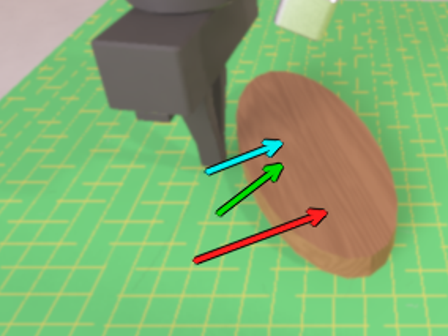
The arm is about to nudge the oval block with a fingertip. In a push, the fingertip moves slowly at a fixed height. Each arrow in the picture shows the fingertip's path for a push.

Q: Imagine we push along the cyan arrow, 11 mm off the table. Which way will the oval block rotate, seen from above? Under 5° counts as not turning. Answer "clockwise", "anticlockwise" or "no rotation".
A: clockwise
